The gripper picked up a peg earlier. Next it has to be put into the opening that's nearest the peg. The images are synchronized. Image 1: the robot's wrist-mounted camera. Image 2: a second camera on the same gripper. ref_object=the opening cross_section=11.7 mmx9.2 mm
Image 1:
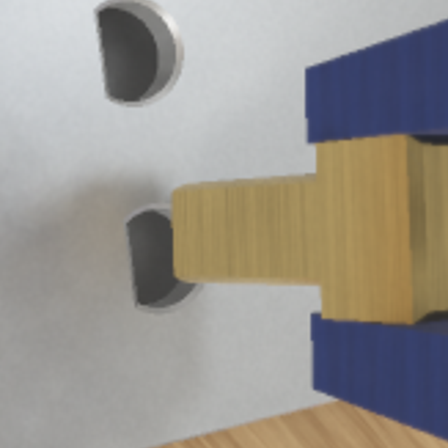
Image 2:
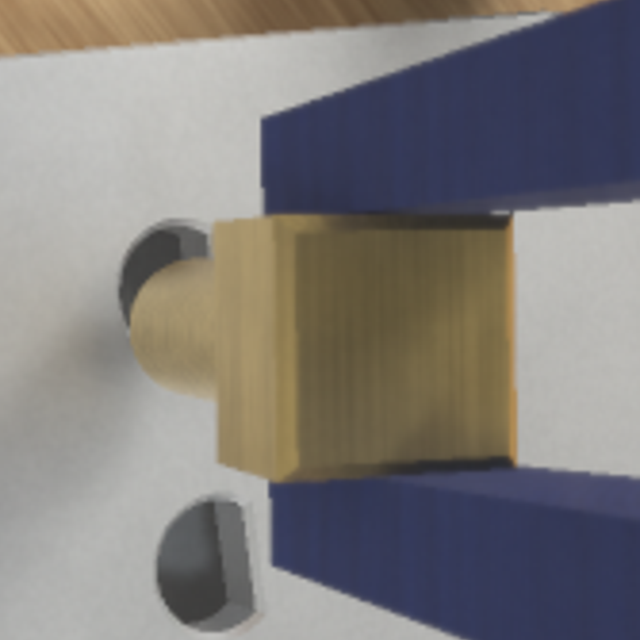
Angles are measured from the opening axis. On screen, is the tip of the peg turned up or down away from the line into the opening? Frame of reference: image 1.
down

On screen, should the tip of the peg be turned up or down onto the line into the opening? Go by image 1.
up

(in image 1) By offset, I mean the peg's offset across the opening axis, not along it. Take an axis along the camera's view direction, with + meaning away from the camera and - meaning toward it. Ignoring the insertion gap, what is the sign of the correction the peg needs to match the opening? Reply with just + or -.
-

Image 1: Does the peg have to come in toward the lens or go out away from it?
in

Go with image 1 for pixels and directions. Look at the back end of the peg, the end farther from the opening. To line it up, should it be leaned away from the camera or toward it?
Toward it

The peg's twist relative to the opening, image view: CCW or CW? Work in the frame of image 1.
CW

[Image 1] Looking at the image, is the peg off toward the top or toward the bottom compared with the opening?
It's off toward the top of the image.

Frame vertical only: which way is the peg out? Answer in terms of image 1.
Toward the top
